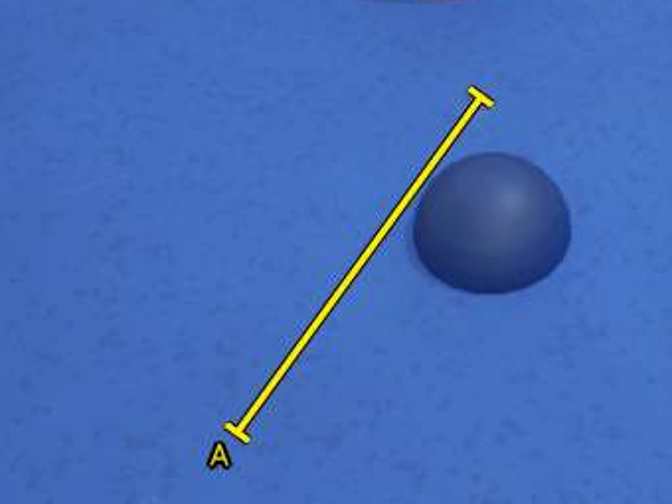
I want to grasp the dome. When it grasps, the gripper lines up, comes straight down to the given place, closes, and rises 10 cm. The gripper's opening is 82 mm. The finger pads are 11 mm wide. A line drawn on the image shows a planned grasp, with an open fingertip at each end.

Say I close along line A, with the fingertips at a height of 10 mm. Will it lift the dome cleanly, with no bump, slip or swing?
No
